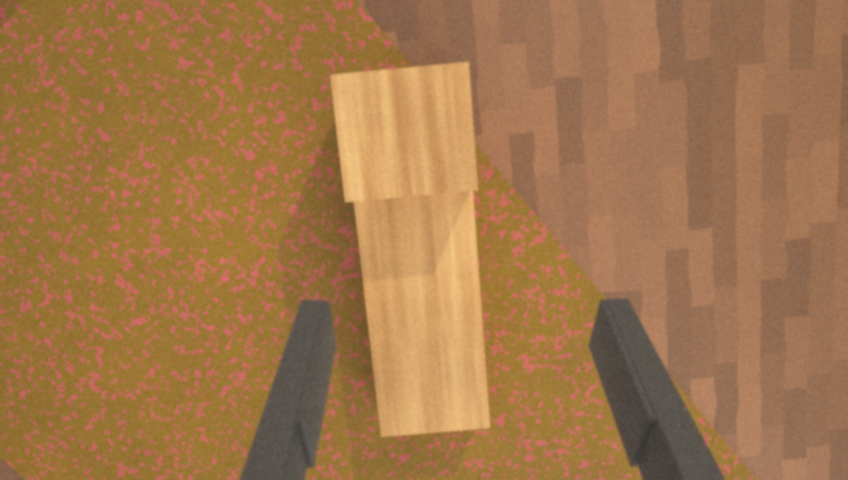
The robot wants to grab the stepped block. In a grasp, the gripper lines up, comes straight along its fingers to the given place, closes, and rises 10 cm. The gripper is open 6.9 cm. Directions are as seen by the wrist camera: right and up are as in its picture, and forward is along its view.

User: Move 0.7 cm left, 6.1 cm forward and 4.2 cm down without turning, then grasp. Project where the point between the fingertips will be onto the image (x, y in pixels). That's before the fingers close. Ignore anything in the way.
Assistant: (433, 406)

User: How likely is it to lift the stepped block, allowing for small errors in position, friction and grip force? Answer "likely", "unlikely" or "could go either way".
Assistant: likely

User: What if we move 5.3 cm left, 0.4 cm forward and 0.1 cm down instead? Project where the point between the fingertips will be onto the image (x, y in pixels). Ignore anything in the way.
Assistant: (269, 325)

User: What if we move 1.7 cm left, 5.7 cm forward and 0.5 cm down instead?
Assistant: (407, 312)

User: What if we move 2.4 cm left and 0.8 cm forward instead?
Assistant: (377, 318)

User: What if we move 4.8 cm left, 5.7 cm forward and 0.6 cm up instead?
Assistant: (322, 282)

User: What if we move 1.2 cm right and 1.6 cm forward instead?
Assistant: (501, 314)

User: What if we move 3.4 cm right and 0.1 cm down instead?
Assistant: (592, 328)
